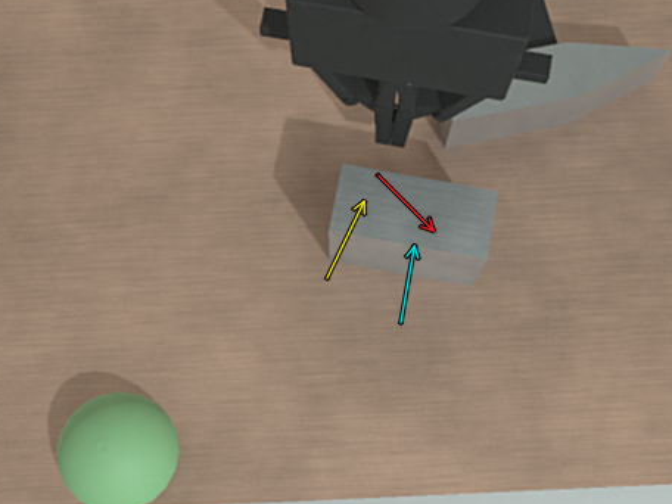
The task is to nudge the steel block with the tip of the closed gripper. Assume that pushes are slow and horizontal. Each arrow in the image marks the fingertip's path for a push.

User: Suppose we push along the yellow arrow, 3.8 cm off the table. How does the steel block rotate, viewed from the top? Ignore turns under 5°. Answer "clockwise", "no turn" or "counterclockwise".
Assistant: clockwise
